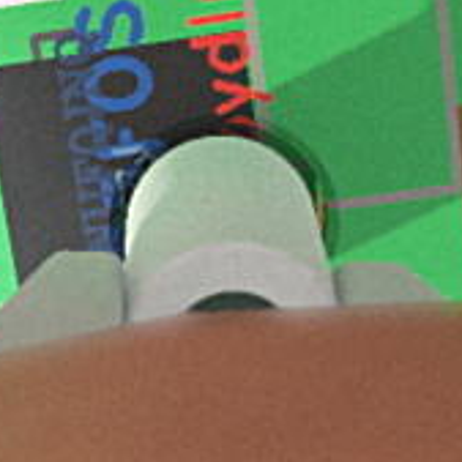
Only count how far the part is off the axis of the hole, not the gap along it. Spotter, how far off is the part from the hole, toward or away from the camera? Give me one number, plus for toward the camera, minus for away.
+0.9 mm

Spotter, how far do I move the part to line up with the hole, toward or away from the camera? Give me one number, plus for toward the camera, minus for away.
-0.9 mm
